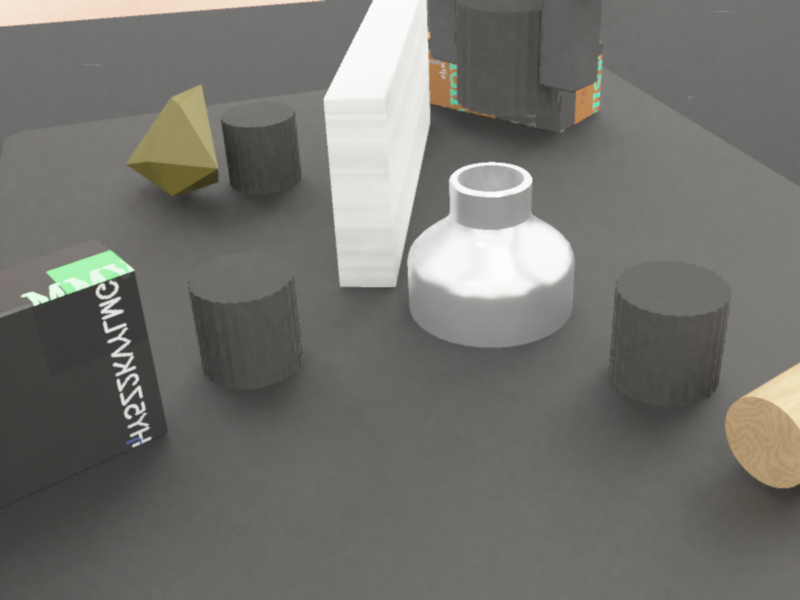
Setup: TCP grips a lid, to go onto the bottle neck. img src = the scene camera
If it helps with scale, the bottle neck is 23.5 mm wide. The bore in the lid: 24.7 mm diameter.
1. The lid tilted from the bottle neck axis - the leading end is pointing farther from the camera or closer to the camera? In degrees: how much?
0°
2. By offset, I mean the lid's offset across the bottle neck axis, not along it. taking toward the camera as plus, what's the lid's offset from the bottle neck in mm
-5.6 mm
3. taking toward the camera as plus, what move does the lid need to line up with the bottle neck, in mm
+5.6 mm
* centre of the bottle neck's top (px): (490, 178)
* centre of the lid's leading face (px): (507, 98)
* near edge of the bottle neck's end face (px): (490, 194)
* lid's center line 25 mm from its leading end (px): (510, 7)
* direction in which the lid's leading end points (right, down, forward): [0.03, 0.86, 0.51]
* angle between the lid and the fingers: 1°
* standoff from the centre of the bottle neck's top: 21.6 mm
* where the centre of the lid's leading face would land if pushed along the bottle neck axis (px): (507, 170)
